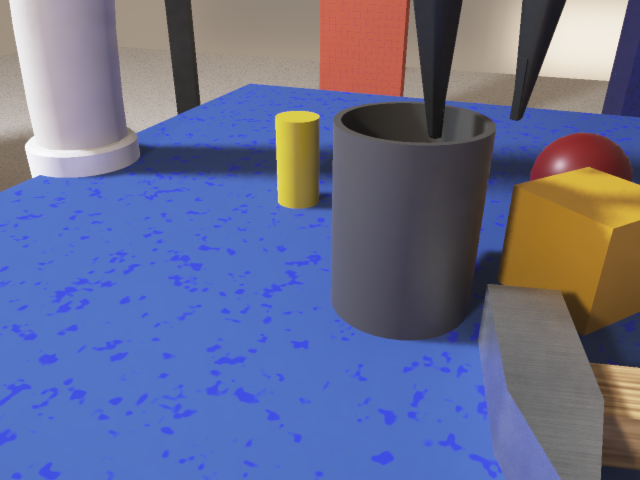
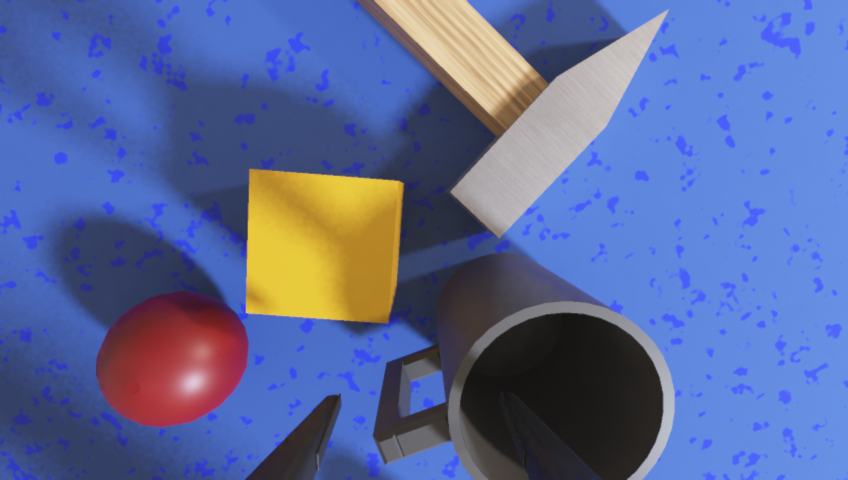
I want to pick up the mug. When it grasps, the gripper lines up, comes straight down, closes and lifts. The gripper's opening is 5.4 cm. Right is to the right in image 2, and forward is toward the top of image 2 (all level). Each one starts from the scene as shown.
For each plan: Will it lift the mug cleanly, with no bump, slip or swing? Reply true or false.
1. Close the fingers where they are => true
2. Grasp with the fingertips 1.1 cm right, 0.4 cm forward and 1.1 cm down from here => true
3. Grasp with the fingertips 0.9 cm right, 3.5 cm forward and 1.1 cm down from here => false
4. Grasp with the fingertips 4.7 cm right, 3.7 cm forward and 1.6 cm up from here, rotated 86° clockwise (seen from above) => false
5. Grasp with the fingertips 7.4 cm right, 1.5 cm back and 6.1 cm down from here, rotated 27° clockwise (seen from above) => true
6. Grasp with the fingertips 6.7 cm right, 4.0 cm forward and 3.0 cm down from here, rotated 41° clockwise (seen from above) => false
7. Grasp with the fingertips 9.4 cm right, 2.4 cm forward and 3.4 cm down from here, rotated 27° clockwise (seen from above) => false
